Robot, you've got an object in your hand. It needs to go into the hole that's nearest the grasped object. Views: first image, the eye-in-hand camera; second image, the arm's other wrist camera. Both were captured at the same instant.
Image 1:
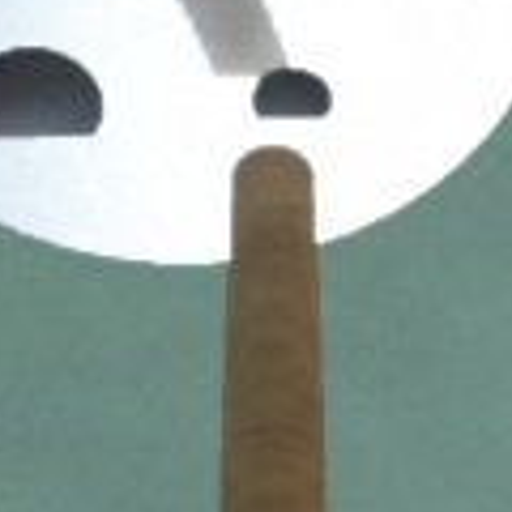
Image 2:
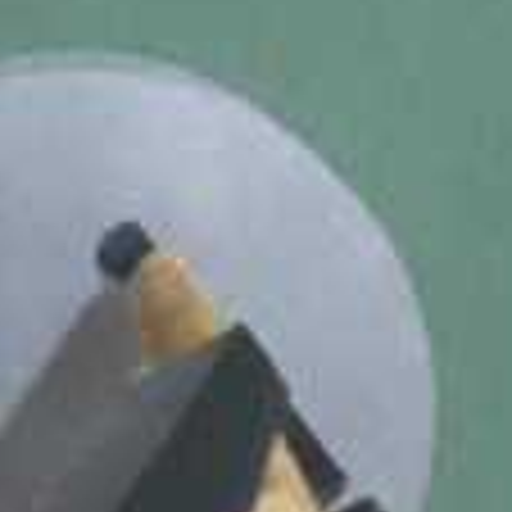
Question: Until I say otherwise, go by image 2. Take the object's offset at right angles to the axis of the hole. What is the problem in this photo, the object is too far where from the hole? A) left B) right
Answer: B
